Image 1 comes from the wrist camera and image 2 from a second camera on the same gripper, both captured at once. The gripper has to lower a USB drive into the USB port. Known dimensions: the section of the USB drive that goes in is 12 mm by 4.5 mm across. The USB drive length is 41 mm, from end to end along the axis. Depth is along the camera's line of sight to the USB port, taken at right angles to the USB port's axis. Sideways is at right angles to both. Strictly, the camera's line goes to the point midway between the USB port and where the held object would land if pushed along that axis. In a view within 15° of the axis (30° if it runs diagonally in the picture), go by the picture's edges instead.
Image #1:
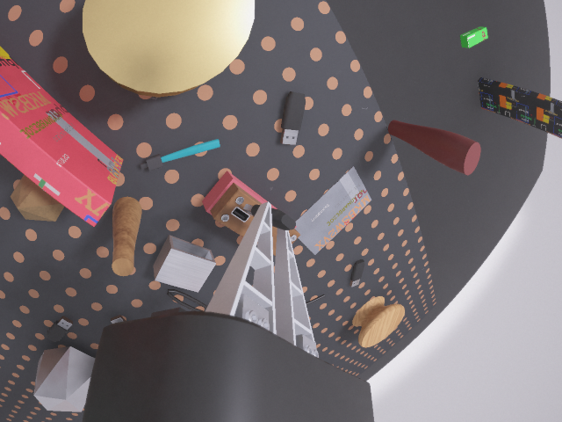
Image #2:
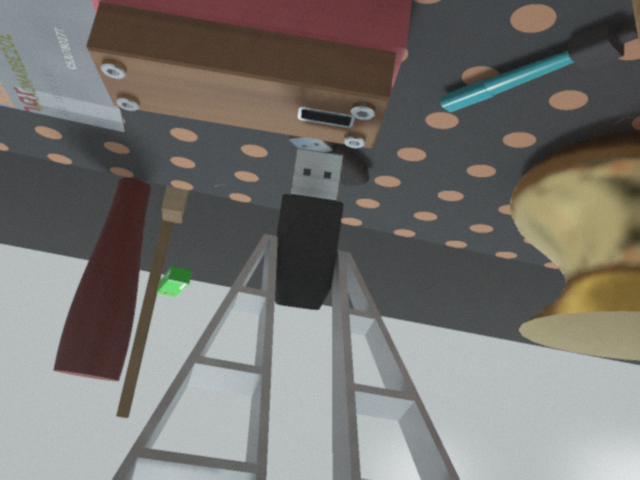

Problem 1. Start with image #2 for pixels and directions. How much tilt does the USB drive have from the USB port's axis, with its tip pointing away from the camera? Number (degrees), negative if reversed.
-21
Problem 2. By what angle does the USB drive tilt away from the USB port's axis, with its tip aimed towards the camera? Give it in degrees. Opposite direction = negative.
21
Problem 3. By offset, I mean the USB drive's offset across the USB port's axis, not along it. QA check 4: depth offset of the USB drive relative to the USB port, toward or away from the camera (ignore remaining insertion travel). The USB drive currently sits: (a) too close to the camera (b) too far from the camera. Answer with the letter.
b
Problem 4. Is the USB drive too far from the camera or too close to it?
Too far from the camera, by 7 mm.
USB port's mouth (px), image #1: (240, 214)
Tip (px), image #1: (250, 211)
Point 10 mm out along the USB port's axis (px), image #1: (245, 221)
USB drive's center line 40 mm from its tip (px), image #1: (288, 221)
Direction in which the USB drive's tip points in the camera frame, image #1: [-0.62, -0.15, 0.77]
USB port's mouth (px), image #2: (325, 117)
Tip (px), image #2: (320, 152)
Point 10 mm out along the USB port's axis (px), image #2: (320, 153)
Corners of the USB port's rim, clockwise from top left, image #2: (301, 108), (352, 116), (349, 126), (300, 118)
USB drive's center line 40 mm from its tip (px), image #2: (298, 303)
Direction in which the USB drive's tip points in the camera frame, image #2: [0.14, -0.99, -0.05]
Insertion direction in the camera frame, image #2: [0.14, -0.94, 0.30]
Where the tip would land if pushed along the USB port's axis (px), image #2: (323, 130)
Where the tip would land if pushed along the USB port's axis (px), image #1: (247, 206)
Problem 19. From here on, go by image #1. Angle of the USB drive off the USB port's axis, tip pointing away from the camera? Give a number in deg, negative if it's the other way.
7
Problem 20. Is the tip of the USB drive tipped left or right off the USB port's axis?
Left
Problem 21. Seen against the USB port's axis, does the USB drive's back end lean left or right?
Right
